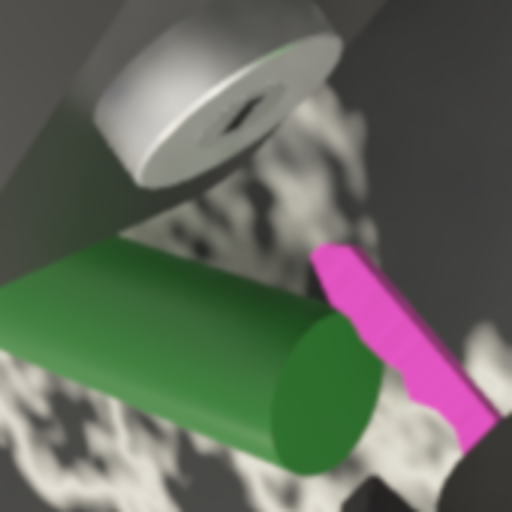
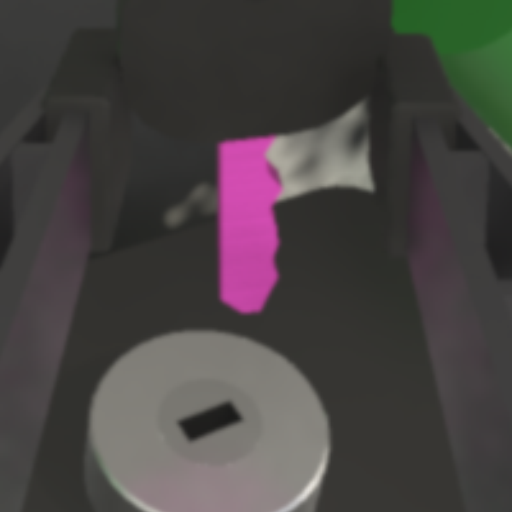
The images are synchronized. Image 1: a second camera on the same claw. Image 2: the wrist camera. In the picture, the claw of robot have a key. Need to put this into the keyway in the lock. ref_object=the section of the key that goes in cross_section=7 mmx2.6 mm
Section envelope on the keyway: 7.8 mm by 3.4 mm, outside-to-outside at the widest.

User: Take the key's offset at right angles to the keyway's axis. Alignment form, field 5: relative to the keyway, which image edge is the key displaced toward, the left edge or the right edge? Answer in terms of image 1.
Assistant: Left edge
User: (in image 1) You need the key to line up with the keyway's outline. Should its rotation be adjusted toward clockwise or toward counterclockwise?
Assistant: It should be adjusted toward counterclockwise.
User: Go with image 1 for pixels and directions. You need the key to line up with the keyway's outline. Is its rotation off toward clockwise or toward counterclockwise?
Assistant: It's off toward clockwise.
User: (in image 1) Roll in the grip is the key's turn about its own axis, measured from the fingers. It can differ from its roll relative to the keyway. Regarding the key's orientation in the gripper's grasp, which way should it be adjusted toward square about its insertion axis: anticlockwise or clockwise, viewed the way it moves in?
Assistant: Clockwise
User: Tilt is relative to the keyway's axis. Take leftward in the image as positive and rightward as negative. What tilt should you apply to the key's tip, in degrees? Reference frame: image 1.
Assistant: -4.0°
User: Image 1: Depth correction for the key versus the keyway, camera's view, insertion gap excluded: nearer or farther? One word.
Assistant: nearer
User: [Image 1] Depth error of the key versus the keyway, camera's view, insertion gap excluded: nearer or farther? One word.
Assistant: farther
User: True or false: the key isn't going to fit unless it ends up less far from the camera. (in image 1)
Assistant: True
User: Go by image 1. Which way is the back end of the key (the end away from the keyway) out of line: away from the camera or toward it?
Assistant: Toward it
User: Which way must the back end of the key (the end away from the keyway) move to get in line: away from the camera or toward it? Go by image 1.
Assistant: Away from the camera
